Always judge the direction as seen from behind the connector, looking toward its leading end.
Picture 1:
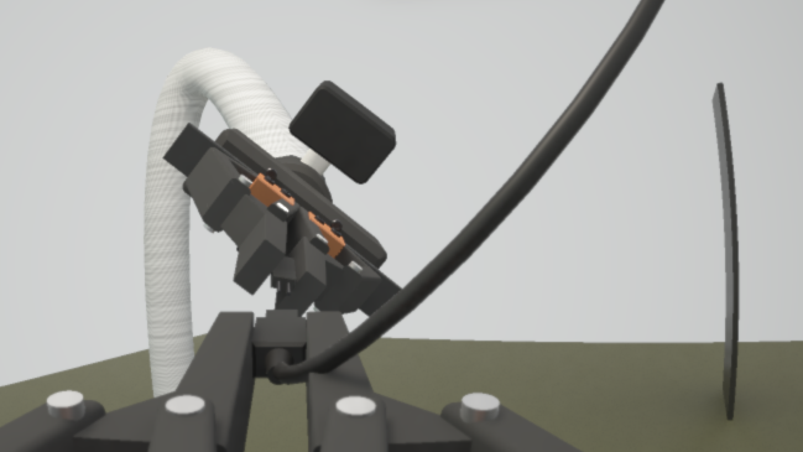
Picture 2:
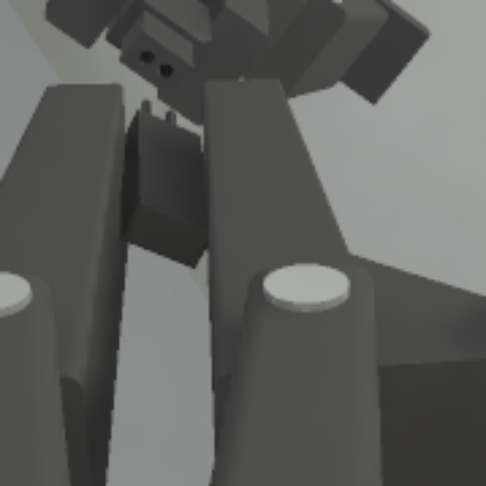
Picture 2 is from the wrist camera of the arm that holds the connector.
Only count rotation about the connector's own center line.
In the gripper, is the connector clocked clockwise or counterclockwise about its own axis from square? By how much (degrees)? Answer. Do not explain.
Clockwise, 27°
